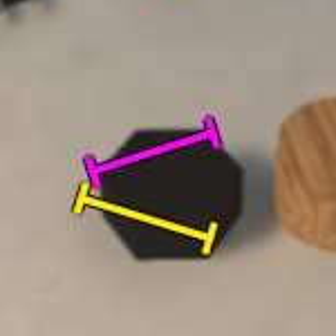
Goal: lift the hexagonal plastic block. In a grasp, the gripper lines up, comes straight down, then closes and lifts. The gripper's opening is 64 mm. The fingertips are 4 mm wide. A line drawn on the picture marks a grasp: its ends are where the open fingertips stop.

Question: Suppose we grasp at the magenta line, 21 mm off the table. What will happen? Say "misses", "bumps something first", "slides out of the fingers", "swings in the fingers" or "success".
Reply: slides out of the fingers
